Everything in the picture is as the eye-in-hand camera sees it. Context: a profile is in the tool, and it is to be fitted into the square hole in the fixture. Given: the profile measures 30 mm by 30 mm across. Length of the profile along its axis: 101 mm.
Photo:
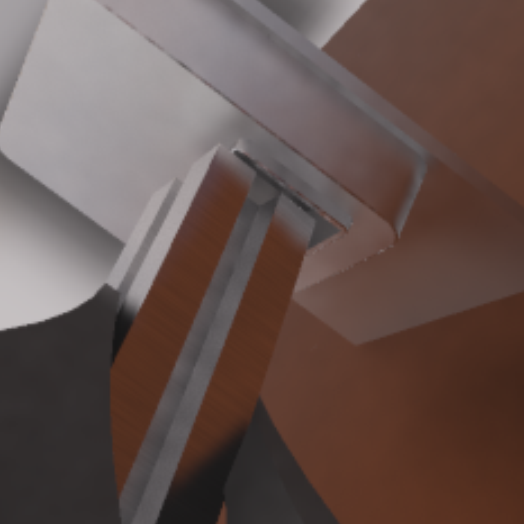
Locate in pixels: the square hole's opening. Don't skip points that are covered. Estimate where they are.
(260, 214)
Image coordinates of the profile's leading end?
(231, 207)
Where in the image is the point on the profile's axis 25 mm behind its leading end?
(196, 286)
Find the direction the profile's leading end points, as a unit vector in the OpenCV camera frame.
[0.36, -0.69, 0.63]
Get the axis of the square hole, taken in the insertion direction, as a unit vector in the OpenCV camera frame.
[0.48, -0.71, 0.52]
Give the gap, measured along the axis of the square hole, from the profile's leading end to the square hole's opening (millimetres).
4.0
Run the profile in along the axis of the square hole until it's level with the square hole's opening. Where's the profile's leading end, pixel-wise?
(238, 195)
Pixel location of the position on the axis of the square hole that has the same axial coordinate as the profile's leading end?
(253, 226)
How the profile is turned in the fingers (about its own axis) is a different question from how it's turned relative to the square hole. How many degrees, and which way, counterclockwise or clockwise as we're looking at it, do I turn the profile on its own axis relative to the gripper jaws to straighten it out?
7 degrees counterclockwise
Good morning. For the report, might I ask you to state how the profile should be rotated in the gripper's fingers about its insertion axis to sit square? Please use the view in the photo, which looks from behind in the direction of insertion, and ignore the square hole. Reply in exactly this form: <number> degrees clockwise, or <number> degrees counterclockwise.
7 degrees counterclockwise
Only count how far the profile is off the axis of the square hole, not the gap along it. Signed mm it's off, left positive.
7.1 mm
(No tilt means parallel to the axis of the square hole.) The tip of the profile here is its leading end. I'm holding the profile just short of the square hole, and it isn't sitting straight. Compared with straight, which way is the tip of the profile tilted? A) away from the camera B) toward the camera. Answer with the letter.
A
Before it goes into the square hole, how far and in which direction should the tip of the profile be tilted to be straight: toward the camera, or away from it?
8° toward the camera
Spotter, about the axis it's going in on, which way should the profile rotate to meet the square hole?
Counterclockwise
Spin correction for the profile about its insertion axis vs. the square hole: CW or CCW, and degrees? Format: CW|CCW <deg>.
CCW 7
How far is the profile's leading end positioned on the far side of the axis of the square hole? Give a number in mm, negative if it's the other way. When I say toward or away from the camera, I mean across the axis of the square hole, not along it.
-2.3
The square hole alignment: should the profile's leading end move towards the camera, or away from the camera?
Away
